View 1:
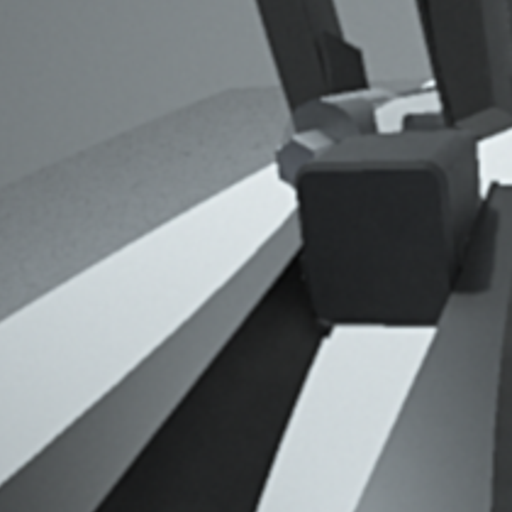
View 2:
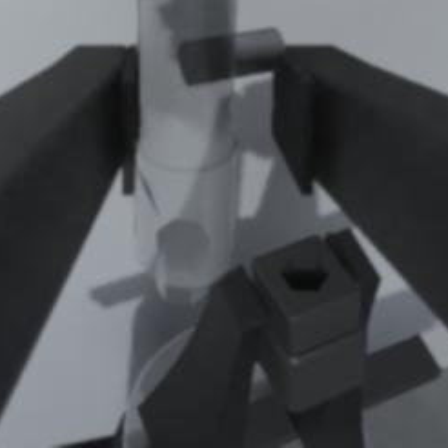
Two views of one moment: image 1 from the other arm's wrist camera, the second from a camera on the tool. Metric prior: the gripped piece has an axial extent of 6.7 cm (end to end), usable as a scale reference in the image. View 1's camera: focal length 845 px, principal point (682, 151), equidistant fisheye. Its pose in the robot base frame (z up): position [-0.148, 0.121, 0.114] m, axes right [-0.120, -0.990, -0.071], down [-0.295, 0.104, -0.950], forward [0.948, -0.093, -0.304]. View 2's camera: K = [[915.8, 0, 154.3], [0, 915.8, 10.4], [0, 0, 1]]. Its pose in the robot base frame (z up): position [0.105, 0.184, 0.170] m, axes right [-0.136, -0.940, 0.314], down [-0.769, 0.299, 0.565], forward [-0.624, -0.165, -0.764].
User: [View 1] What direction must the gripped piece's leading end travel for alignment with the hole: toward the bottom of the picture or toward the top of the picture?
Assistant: down
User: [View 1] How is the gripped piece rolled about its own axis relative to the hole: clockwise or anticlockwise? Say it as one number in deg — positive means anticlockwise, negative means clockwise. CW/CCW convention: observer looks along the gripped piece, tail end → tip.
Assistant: -3.1
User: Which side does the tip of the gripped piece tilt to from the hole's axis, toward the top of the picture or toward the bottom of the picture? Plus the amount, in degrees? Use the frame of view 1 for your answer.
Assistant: up, 4.1°
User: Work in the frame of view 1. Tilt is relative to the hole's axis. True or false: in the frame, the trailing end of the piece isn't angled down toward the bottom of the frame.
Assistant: False
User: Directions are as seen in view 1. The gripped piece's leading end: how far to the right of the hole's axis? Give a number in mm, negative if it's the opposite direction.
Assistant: -24.2
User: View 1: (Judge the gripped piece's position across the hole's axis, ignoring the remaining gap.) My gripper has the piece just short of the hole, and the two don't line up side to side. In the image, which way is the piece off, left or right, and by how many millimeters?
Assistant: Left, 24.2 mm
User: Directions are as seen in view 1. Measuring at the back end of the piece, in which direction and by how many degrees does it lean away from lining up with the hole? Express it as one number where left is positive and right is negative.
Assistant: -7.8°
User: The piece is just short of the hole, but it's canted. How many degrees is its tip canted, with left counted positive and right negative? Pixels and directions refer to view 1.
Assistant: +7.8°
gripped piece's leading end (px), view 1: (295, 164)
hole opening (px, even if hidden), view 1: (429, 188)
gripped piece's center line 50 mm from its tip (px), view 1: (419, 126)
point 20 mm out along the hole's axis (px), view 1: (460, 155)
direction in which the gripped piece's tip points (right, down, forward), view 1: [-0.09, 0.14, -0.99]
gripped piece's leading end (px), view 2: (181, 289)
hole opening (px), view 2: (304, 274)
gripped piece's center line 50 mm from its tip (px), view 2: (186, 26)
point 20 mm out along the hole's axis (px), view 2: (303, 194)
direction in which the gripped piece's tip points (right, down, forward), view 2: [0.00, 0.90, 0.44]
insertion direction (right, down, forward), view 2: [0.10, 0.84, 0.54]
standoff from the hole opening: 10.0 mm
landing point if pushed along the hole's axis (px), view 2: (186, 328)
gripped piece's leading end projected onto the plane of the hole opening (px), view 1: (268, 180)
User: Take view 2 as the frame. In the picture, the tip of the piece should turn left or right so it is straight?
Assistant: right
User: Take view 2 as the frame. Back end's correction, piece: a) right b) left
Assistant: b
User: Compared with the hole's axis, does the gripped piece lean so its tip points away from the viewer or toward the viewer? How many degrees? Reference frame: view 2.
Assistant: toward, 7.0°
